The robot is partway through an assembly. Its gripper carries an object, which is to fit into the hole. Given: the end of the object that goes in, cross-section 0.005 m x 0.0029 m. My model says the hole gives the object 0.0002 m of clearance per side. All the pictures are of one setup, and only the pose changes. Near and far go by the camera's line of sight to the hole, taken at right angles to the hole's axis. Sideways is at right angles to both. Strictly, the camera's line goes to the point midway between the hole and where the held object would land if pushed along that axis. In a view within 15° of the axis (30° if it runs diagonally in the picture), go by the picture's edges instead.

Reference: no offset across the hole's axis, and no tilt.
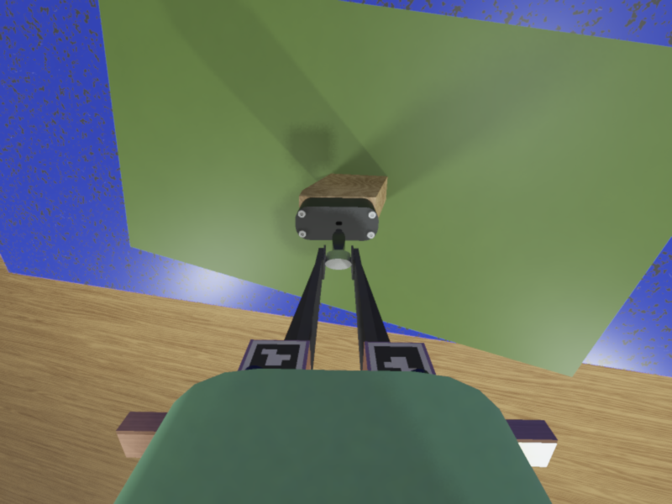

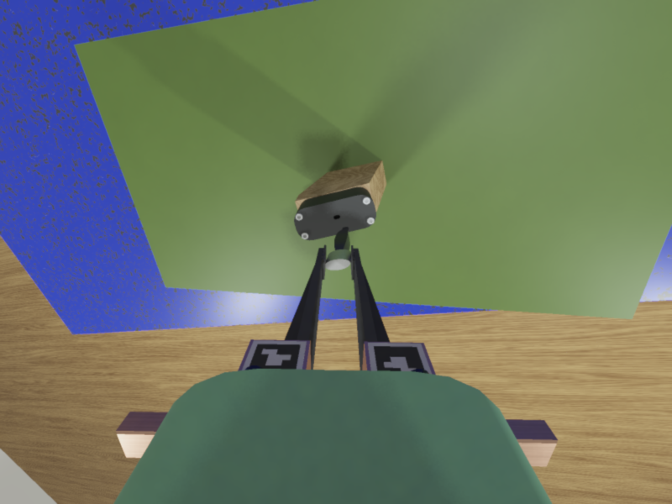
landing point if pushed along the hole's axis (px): (345, 219)
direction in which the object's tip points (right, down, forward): [0.11, -0.42, 0.90]

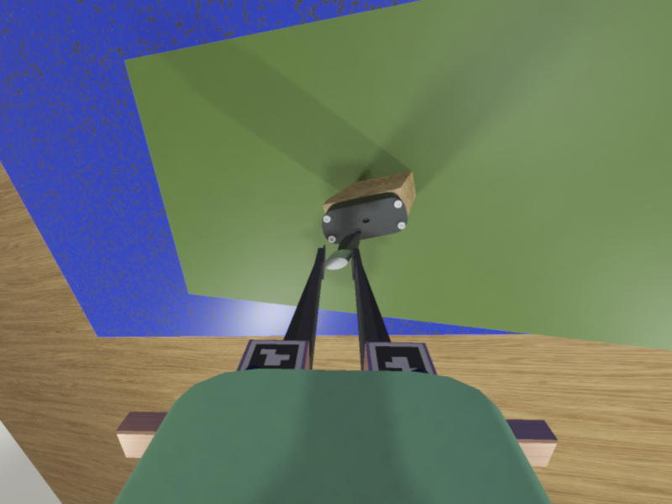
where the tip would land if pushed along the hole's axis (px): (358, 227)
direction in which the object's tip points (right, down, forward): [0.29, -0.36, 0.88]

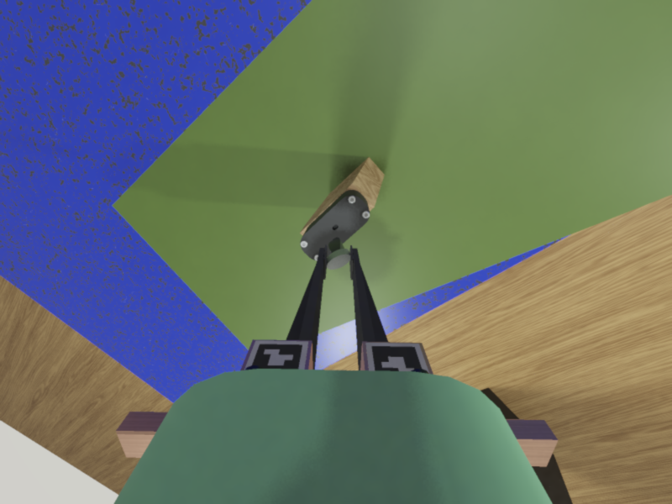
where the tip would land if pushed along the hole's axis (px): (337, 230)
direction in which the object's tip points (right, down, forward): [-0.03, -0.26, 0.97]

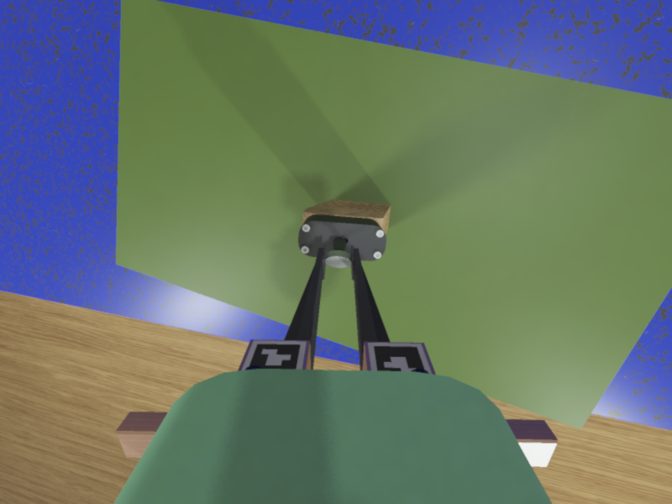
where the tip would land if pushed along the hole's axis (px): (339, 238)
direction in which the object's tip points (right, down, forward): [0.02, -0.27, 0.96]

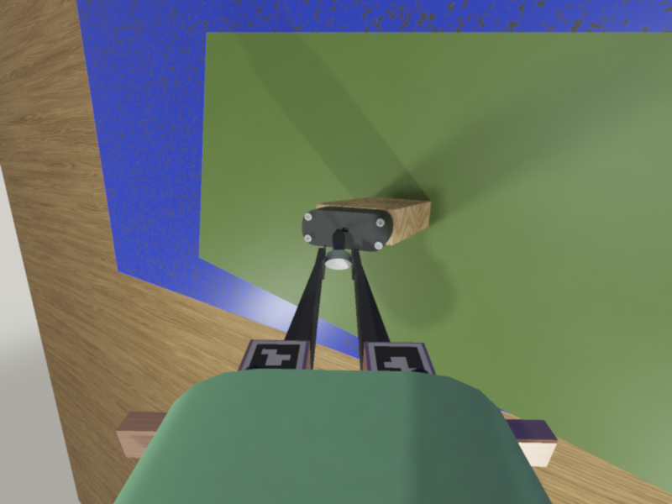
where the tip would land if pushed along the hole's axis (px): (339, 230)
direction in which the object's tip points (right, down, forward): [0.01, -0.39, 0.92]

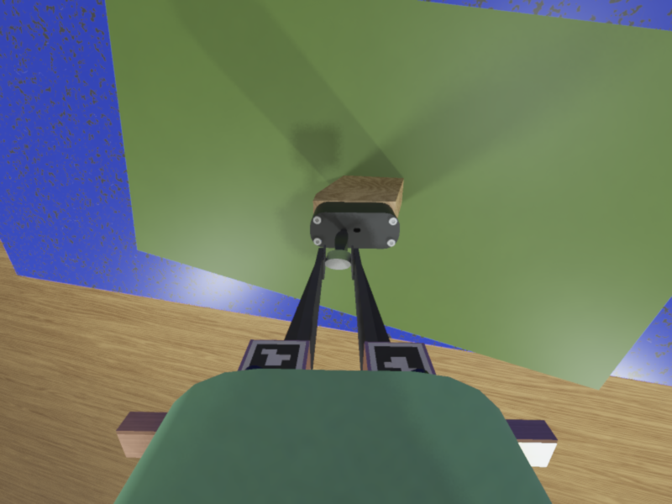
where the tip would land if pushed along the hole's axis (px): (343, 230)
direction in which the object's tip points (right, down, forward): [0.09, -0.39, 0.91]

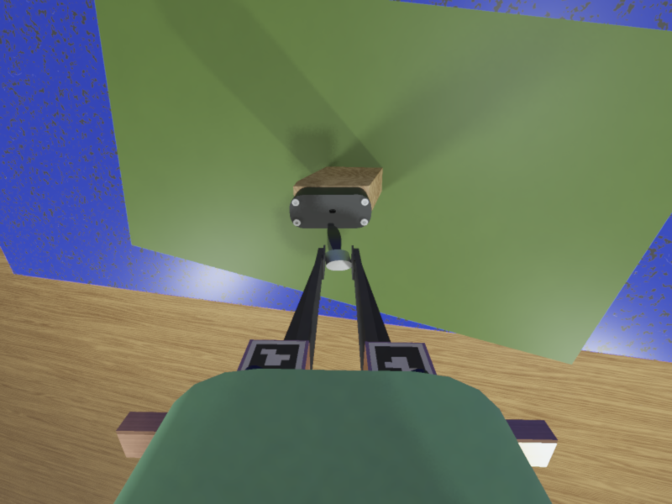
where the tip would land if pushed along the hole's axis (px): (331, 214)
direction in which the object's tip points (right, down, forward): [-0.10, -0.48, 0.87]
